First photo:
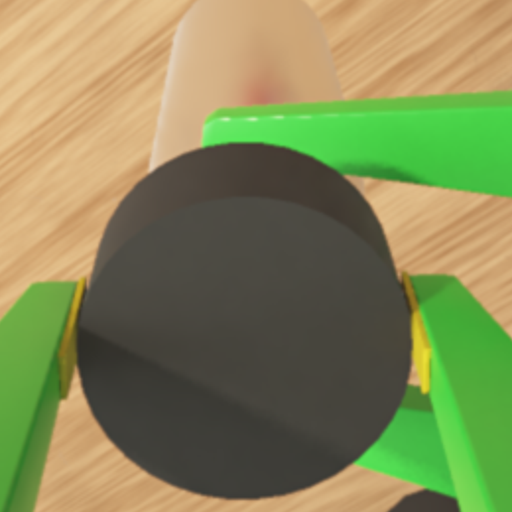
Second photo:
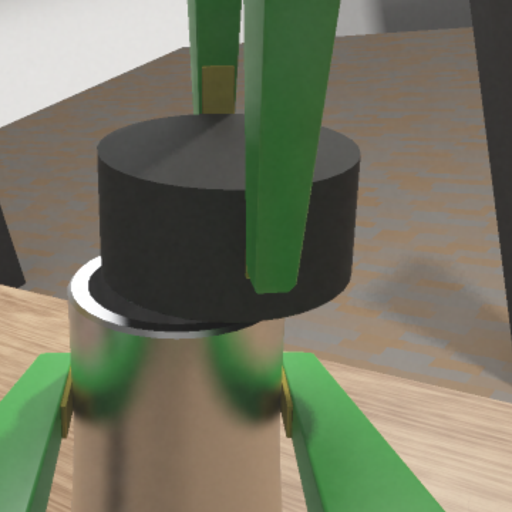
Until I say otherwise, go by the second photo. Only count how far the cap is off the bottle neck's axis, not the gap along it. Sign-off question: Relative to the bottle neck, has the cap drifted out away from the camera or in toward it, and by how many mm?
Out away from the camera, 3 mm

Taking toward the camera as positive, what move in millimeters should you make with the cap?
3 mm

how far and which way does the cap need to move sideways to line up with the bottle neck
6 mm left

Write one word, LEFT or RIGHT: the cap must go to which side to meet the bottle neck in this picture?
LEFT
